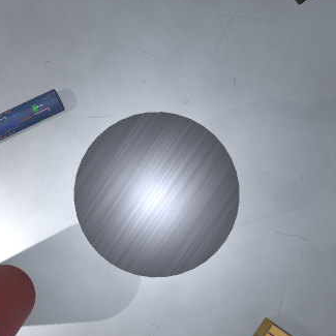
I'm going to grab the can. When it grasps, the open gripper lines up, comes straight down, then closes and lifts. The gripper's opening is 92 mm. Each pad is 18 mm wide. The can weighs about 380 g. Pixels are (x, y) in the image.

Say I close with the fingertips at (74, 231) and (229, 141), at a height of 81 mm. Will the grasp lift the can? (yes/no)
yes
